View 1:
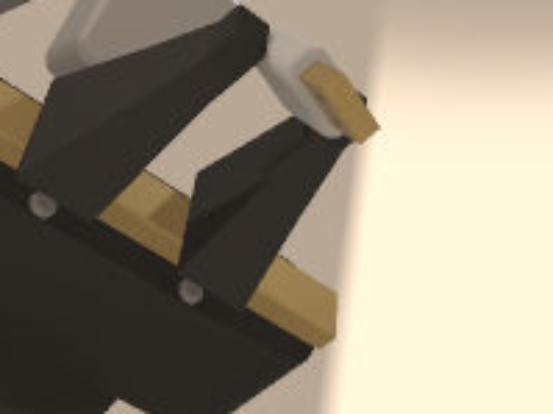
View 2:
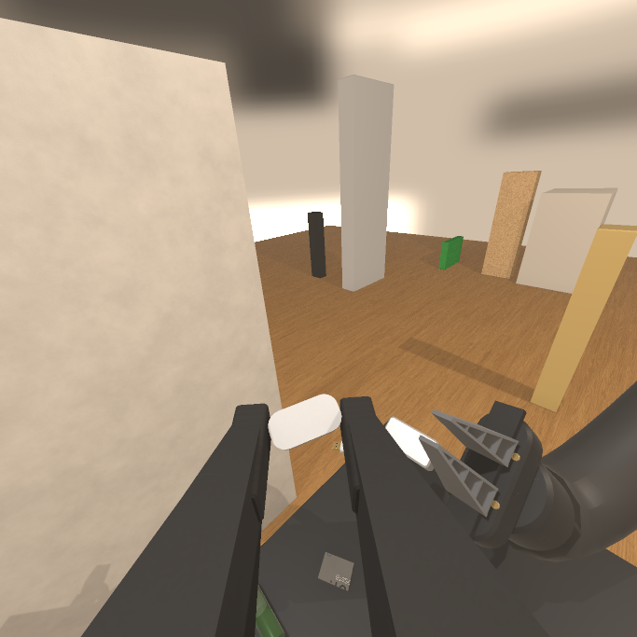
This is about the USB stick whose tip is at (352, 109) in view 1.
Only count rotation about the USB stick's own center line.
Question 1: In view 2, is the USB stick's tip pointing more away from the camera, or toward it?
Away
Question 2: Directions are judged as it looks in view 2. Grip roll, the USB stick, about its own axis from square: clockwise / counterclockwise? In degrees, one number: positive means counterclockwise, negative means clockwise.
17
